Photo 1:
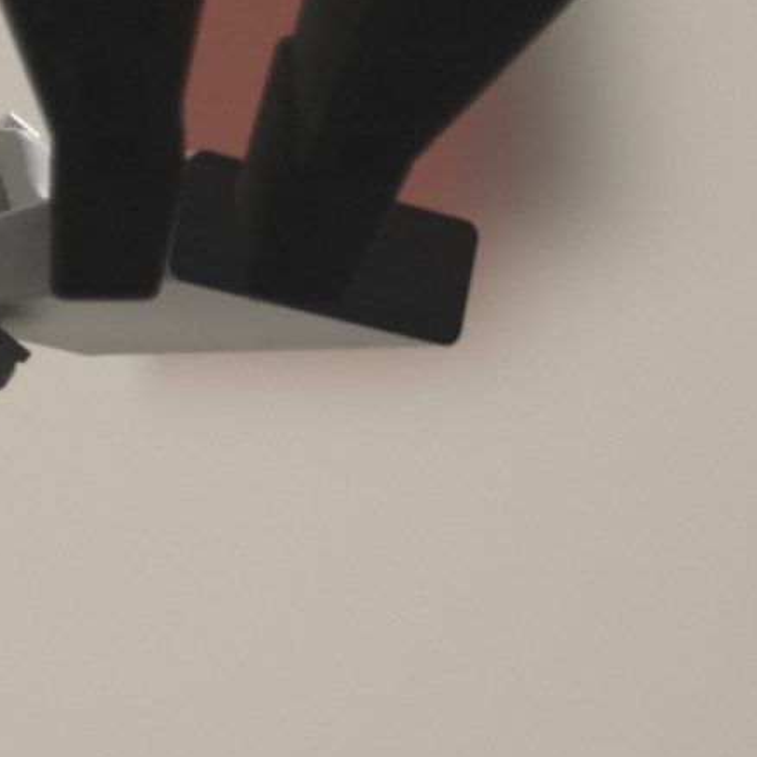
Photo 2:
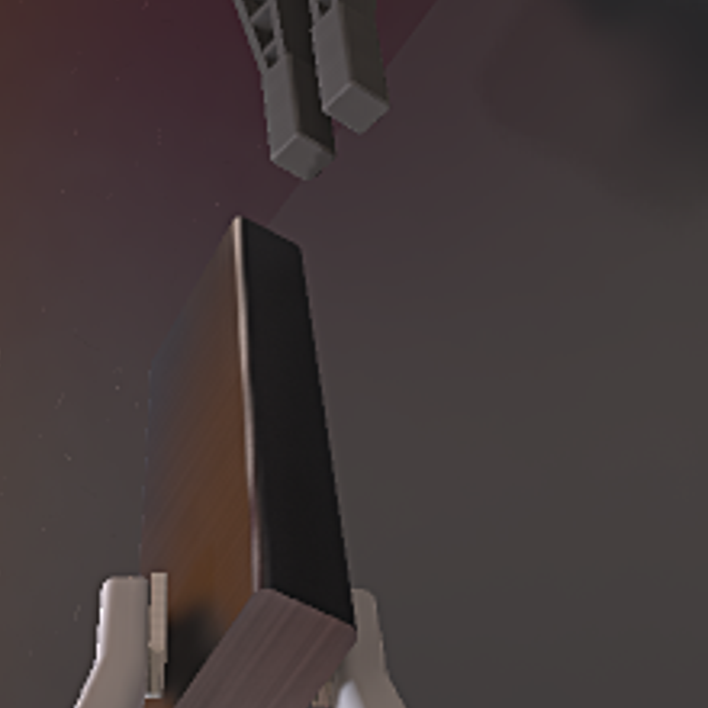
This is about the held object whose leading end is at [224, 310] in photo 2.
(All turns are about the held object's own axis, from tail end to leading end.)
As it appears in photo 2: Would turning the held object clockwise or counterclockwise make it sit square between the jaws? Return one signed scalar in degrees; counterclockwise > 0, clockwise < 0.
25
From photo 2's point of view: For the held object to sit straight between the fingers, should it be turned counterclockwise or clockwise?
counterclockwise
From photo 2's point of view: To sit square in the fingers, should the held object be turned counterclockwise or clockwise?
counterclockwise
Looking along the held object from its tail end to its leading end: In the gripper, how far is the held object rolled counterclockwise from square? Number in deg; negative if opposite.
-25
